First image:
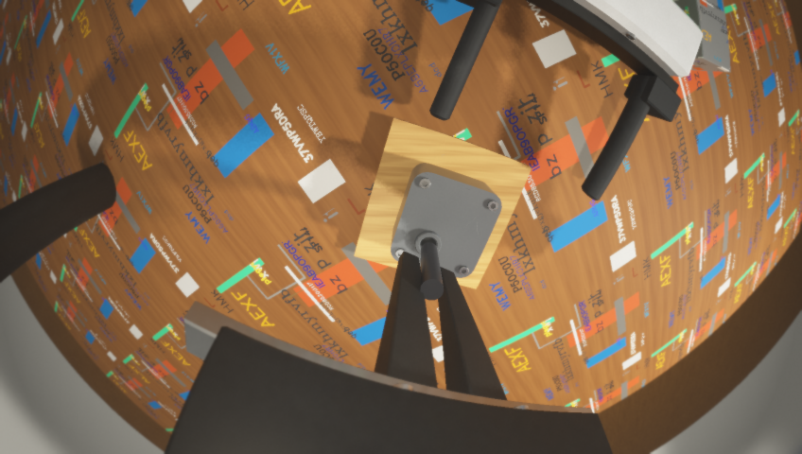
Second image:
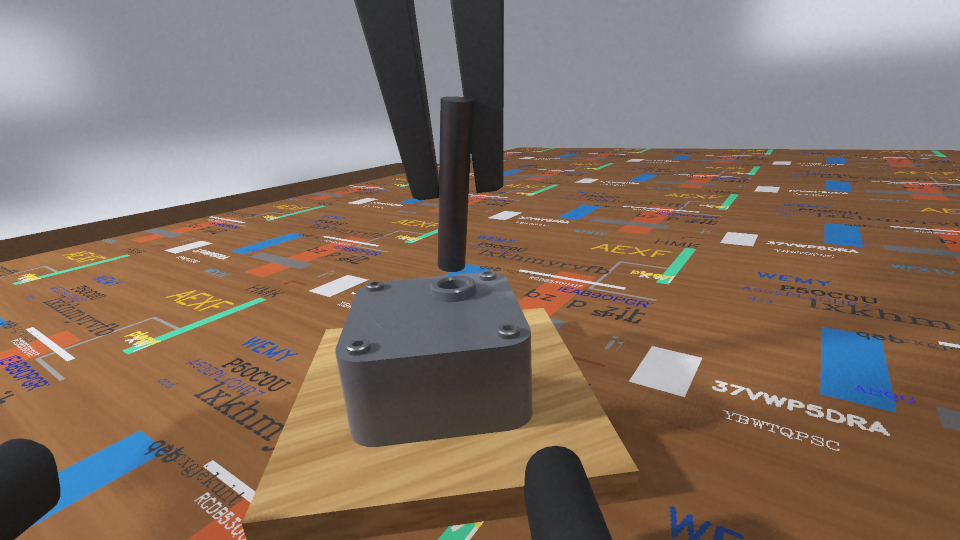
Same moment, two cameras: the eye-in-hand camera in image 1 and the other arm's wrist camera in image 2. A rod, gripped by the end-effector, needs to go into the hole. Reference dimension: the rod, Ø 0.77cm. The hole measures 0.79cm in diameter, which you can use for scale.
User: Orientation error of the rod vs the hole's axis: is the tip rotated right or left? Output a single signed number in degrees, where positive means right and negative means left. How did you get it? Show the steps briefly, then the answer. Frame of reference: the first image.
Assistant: Tip at (428, 250)
30 mm back along its center line: (430, 274)
If it were straight, that would be at (433, 287)
The difference has a component of 1.3 px left
At about 2.69 px/mm, that's 1.3 / 2.69 = 0.5 mm
Its rear end leans asin(0.5 / 30) = 1° that way, so its tip points right
=> 1

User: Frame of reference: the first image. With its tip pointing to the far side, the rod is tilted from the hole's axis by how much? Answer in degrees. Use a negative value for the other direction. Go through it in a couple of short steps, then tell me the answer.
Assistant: If it were straight, the rod would be seen about 28° from end-on
It's seen about 17° from end-on
Its rear end leans 28 - 17 = 11° to the near side, so its tip points to the far side
=> 11
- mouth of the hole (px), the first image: (428, 245)
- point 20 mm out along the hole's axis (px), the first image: (431, 266)
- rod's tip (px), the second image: (451, 265)
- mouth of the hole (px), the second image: (452, 282)
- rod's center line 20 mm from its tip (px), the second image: (453, 197)
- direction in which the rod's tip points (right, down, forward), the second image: [-0.06, 0.88, 0.48]
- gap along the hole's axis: 5.2 mm
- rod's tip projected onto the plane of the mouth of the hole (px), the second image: (452, 282)
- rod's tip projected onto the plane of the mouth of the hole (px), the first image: (428, 245)
